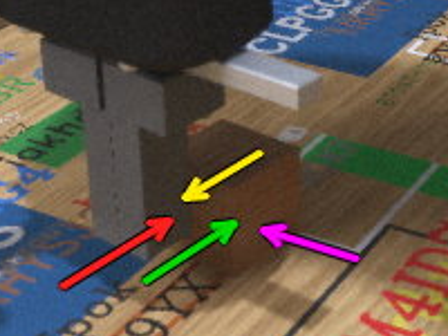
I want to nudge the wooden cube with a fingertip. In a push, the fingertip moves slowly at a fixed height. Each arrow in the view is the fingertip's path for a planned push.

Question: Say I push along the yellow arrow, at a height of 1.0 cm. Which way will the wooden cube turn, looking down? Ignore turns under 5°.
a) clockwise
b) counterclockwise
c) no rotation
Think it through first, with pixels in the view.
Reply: The push goes from [259, 153] to [185, 197].
In the view, it goes mostly left.
The center of mass is at [228, 196]. Projected to the push's height, it's at [229, 208].
The push's line passes above the center of mass.
Pushing left, above the center of mass, turns it counterclockwise.
Answer: b
